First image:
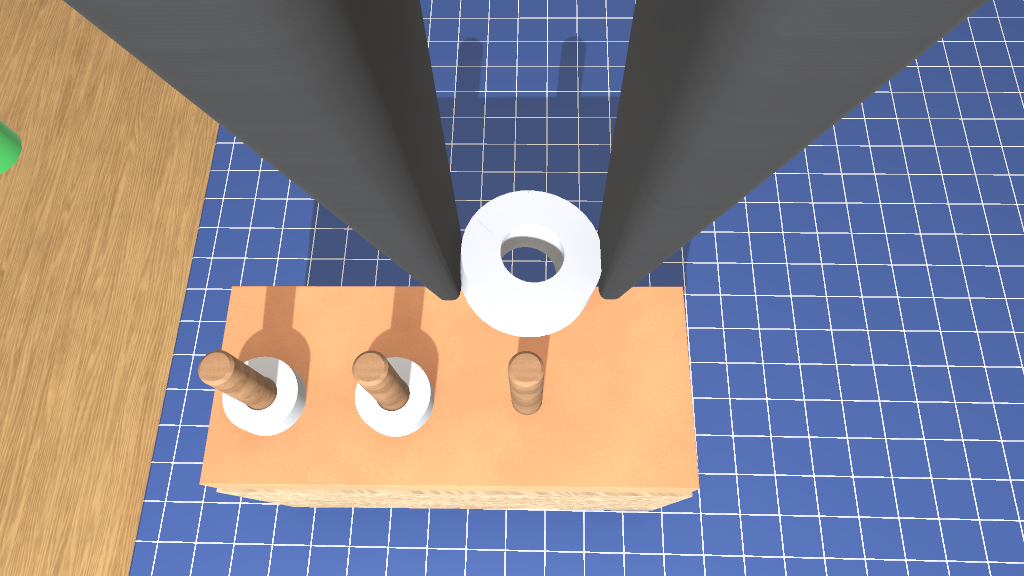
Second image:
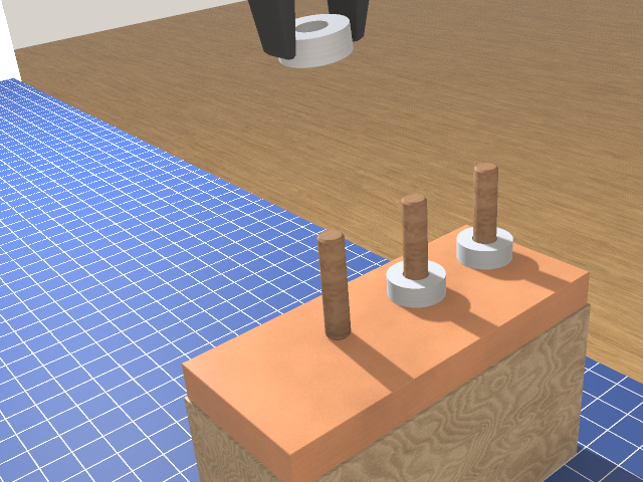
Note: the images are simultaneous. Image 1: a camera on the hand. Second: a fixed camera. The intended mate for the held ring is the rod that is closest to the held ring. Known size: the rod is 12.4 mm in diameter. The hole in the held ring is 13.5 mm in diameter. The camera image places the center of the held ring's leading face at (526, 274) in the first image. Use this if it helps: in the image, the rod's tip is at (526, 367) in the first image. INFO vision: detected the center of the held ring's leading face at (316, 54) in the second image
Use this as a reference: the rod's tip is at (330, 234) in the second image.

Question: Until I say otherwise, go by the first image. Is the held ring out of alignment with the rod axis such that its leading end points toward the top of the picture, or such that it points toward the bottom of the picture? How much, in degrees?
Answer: Down, 1°
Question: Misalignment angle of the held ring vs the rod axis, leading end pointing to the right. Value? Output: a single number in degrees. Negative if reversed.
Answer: -7
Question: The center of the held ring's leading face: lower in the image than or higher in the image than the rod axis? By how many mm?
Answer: Higher, 0.7 mm
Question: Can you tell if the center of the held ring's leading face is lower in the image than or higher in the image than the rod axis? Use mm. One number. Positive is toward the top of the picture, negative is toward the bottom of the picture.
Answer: 0.7
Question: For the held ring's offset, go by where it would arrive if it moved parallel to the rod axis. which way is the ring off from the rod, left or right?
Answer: right
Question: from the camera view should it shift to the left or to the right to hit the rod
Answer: to the left
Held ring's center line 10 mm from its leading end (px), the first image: (531, 255)
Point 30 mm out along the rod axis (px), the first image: (525, 342)
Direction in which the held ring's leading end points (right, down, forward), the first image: [-0.09, 0.37, 0.92]
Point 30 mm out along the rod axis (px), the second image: (325, 172)
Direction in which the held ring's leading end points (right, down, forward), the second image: [0.15, 0.84, 0.53]
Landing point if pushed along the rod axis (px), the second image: (330, 235)
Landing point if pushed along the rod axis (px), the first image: (528, 365)
